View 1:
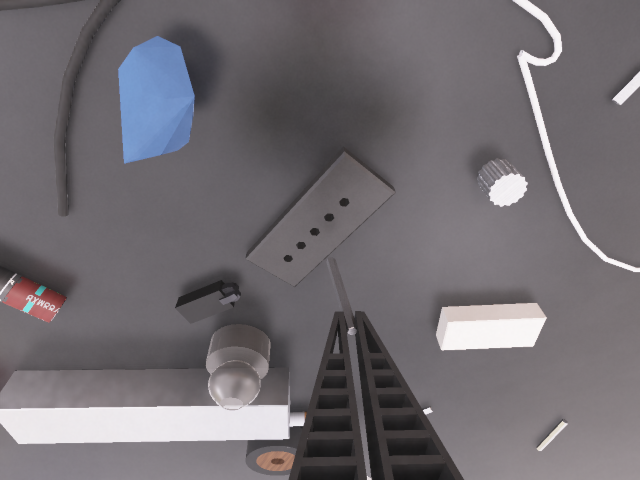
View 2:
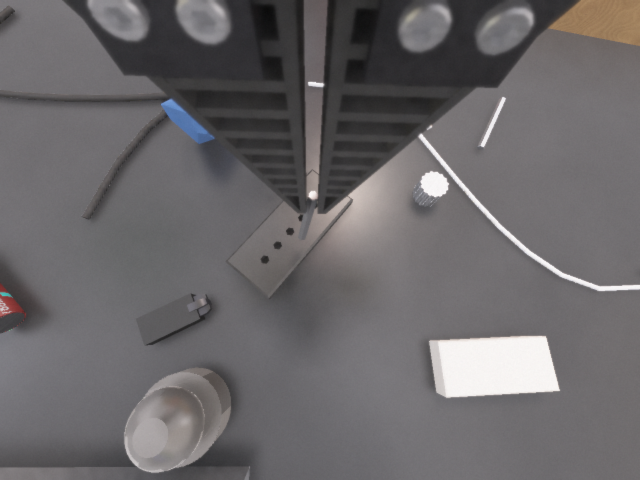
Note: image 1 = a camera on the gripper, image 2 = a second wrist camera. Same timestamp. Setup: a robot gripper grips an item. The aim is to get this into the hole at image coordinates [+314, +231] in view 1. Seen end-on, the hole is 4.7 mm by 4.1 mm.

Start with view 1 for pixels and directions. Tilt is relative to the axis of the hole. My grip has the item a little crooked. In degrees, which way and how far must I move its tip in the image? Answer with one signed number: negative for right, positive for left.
-7°
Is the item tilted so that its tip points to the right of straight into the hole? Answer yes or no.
no
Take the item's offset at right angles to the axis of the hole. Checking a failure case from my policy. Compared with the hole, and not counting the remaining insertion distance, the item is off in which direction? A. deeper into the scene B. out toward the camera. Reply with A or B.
A
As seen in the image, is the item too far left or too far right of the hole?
Too far right
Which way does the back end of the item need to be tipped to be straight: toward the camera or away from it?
The back end needs to be tipped away from the camera.
